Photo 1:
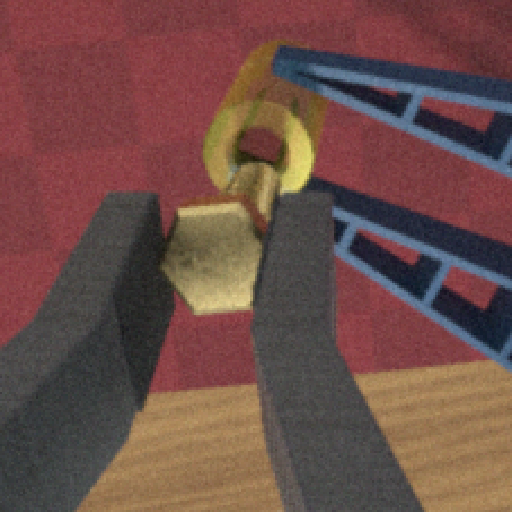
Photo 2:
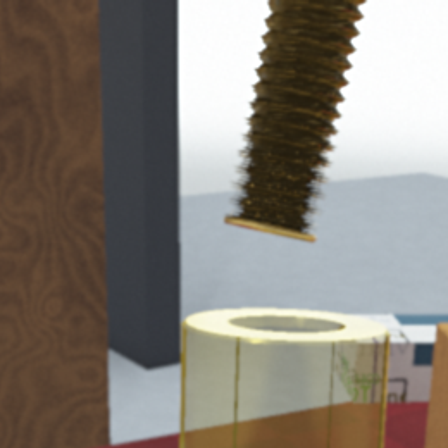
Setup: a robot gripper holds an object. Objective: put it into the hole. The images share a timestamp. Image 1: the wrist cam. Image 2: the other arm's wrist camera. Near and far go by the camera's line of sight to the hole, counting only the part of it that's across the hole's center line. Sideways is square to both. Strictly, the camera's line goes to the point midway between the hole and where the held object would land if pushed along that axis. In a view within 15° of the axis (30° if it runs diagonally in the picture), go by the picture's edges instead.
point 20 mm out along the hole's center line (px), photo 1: (242, 195)
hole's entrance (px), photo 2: (286, 323)
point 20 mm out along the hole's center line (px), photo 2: (294, 127)
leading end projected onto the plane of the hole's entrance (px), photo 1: (263, 169)
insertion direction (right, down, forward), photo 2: [-0.04, 0.97, 0.23]
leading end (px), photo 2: (269, 233)
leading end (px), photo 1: (256, 187)
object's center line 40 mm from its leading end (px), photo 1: (224, 244)
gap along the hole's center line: 0.95 cm
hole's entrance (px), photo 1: (257, 155)
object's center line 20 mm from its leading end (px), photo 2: (311, 31)
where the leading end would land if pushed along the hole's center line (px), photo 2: (265, 325)
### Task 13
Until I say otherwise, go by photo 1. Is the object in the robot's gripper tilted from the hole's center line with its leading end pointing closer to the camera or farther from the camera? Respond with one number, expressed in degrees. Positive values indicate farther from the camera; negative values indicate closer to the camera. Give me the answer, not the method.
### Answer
10
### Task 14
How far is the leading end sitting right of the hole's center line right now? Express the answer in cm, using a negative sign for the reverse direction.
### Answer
0.19
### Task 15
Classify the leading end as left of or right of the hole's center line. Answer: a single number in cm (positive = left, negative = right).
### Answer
-0.19
